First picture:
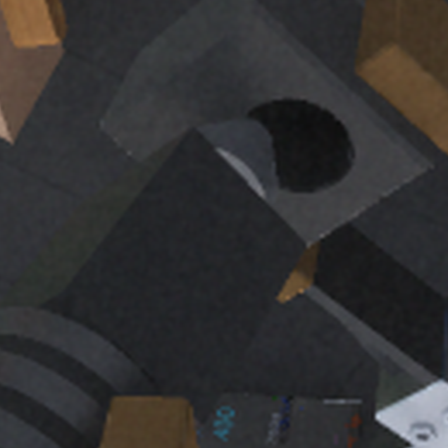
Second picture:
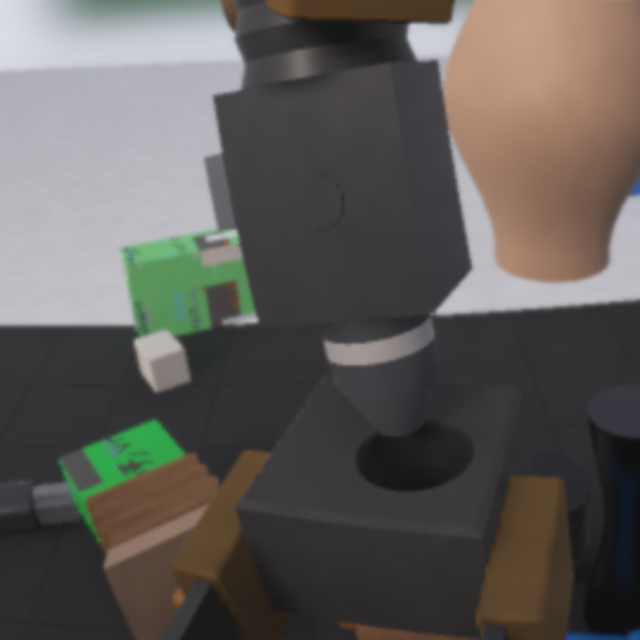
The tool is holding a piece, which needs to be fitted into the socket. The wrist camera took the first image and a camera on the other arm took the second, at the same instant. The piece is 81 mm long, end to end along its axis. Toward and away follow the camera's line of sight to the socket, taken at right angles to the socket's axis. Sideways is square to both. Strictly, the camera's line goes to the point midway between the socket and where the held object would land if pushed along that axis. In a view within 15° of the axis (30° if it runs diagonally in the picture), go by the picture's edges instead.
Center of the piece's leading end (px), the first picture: [250, 137]
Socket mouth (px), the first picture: [295, 147]
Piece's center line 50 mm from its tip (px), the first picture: [74, 385]
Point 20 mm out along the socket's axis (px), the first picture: [267, 240]
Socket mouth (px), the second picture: [414, 454]
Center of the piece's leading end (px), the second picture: [401, 426]
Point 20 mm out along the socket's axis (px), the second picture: [393, 329]
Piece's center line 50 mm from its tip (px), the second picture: [330, 82]
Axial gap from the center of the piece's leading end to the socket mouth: 0.0008 m
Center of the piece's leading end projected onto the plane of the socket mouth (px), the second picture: [401, 430]
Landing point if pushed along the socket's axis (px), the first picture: [251, 134]

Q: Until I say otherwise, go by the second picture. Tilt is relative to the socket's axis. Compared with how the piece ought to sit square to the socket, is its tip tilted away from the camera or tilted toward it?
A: Toward it

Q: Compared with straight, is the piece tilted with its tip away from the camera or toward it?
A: It's tilted with its tip toward the camera.

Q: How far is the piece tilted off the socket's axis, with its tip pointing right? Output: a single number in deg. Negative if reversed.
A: 4

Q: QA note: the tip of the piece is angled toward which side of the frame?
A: Right

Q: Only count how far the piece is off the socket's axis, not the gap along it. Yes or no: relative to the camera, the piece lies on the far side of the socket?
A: Yes

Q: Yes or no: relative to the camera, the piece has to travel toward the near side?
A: Yes
